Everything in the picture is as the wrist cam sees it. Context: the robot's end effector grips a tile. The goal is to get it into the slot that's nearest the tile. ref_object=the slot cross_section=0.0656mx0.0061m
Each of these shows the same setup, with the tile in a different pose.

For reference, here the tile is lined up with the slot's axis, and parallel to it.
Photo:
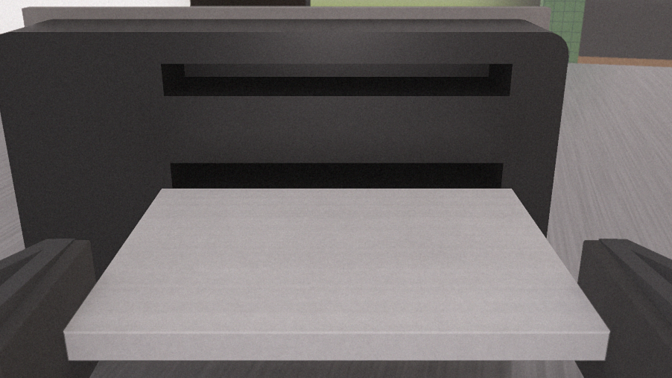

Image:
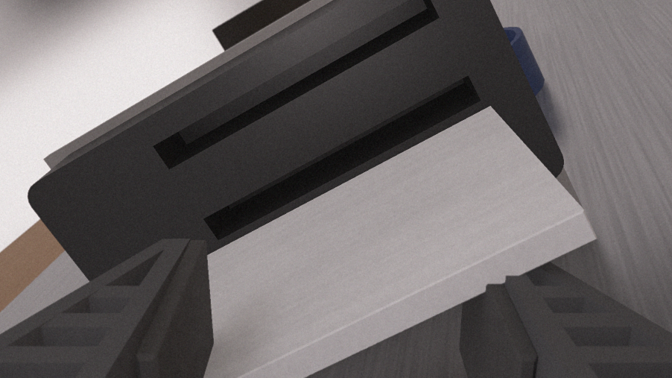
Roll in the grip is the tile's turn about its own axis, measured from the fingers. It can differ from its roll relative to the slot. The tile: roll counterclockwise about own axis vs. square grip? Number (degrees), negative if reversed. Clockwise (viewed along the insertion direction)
+29
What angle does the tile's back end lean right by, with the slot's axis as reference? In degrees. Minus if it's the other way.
0
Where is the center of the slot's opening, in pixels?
(337, 161)
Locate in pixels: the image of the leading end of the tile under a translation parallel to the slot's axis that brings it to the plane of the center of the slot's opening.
(336, 158)
